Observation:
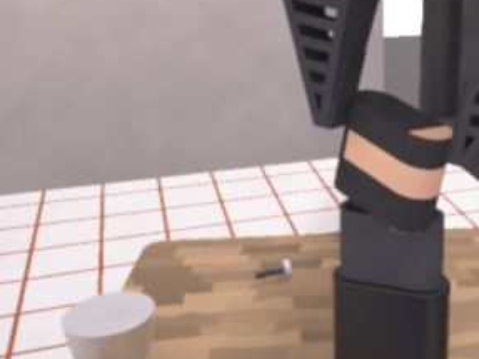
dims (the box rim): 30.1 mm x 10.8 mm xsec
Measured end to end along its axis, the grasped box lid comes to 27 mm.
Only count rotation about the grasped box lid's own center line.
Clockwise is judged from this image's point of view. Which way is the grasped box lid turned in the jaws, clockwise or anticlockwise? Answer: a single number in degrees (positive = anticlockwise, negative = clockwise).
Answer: -28
